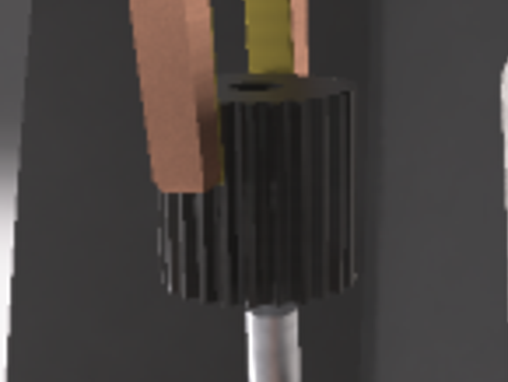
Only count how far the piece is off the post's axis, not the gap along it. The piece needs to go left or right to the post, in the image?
Right
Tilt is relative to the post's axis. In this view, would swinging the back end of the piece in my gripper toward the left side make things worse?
No
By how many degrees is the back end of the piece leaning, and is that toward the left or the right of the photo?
2°, toward the right.
